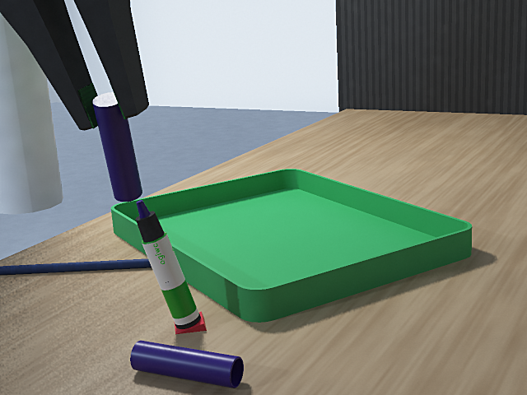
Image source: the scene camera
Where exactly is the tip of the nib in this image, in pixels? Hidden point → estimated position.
[139, 201]
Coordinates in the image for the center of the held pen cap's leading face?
[128, 194]
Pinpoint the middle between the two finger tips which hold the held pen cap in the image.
[115, 119]
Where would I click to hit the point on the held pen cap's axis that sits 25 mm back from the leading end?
[119, 153]
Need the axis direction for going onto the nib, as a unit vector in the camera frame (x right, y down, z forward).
[0.32, 0.90, 0.30]
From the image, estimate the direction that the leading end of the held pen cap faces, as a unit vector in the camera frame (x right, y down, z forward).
[0.08, 0.82, 0.56]
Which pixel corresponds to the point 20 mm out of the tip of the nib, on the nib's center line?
[125, 167]
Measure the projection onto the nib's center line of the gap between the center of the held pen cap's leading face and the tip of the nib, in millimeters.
7.5
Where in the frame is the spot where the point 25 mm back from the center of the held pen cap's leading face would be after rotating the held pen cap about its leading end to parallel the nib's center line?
[110, 150]
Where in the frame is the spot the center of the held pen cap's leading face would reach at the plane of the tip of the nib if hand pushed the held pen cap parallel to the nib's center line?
[133, 207]
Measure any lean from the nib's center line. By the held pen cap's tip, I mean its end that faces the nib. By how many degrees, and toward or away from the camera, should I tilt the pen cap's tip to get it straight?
19 degrees, toward the camera.
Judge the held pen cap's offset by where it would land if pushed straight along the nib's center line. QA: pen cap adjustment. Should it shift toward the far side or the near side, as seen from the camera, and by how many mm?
Far side, 6.8 mm
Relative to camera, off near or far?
Near
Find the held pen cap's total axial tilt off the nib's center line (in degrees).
21
